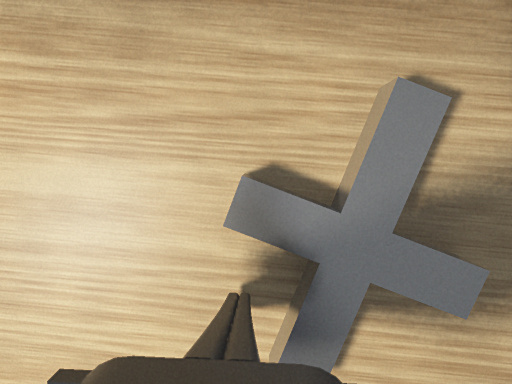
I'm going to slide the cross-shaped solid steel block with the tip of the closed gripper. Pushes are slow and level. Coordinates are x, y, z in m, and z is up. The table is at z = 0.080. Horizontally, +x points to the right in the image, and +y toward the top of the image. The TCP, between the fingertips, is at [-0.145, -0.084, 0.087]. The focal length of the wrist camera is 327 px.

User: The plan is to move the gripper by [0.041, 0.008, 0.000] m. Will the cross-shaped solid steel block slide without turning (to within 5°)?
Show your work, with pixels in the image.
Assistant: The push goes from [238, 304] to [327, 288].
In the image, it goes mostly right.
The center of mass is at [349, 242].
The push's line passes below the center of mass.
Pushing right, below the center of mass, turns it counterclockwise.
Answer: No
